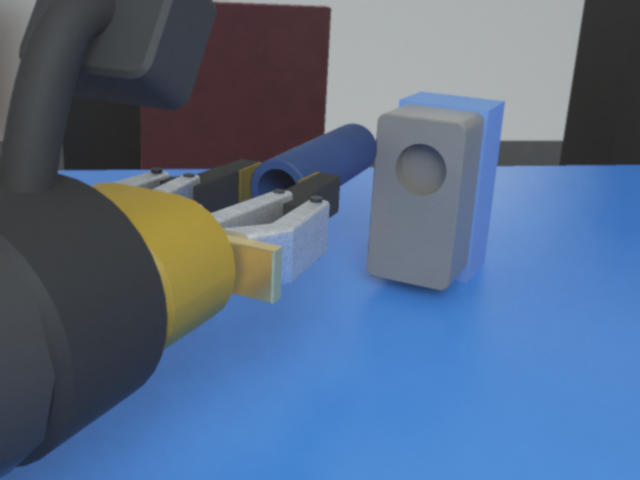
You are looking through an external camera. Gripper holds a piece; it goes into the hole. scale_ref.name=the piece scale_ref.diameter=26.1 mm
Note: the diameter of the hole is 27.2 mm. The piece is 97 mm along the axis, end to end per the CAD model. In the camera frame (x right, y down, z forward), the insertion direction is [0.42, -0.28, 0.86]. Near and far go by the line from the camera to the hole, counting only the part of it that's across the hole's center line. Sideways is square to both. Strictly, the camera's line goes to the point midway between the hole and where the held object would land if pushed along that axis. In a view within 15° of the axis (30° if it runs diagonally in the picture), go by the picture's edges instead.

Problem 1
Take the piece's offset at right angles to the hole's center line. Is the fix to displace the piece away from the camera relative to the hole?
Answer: No

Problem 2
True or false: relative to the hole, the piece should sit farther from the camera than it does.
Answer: False

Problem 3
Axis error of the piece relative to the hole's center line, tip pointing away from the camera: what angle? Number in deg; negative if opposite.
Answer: 3

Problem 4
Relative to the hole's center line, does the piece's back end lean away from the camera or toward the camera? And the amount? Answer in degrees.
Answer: toward, 3°

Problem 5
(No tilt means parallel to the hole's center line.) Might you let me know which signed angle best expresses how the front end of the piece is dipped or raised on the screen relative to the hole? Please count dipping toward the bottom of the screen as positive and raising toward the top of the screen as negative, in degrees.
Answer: -2°
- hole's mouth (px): [420, 170]
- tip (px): [353, 148]
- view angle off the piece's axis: 22°
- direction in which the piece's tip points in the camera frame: [0.36, -0.28, 0.89]
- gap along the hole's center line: 1.0 mm
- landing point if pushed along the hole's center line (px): [354, 147]
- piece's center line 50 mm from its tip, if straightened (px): [312, 166]
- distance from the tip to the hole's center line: 37.9 mm
